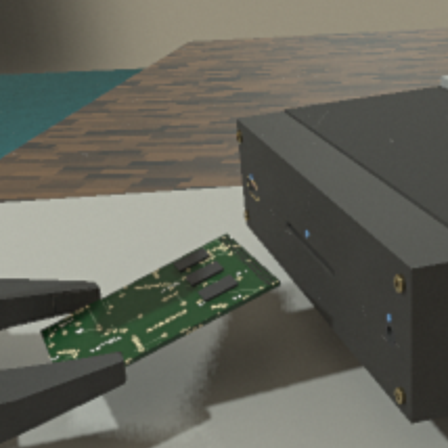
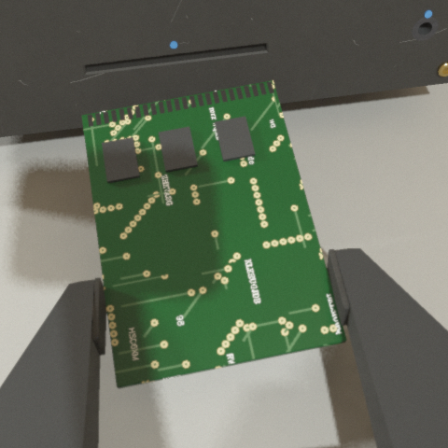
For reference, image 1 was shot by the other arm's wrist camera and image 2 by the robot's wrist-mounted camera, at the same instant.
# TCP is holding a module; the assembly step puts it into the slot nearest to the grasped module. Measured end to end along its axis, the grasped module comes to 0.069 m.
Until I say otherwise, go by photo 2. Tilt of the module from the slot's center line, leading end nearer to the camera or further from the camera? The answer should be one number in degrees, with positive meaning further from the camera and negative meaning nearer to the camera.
-16

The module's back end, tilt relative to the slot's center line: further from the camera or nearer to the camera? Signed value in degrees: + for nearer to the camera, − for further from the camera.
-16

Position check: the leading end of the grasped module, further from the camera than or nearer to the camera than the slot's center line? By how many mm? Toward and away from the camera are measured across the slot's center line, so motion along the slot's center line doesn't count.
0.0 mm

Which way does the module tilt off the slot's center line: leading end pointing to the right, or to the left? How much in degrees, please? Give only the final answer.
Left, 6 degrees

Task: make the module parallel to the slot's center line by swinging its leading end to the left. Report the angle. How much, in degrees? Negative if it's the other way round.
-6
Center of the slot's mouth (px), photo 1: x=308, y=247
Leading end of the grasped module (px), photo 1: x=252, y=256
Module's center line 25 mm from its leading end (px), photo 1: x=181, y=294
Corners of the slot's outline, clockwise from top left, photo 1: x=285, y=220, x=334, y=270, x=334, y=278, x=286, y=226
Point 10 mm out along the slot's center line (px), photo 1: x=277, y=252
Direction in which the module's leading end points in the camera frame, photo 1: [0.88, -0.48, 0.08]
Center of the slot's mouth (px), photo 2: x=175, y=58
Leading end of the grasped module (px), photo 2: x=178, y=99
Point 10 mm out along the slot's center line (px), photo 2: x=177, y=80
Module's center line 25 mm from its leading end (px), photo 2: x=195, y=183
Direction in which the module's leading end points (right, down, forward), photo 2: [-0.19, -0.90, 0.39]
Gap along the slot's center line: 18.0 mm
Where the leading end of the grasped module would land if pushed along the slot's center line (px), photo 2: x=175, y=58
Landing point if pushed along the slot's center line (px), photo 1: x=308, y=247

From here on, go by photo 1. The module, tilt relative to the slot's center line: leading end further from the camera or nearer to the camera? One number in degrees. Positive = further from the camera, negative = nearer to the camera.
-1

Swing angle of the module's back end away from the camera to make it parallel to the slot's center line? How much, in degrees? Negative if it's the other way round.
-1
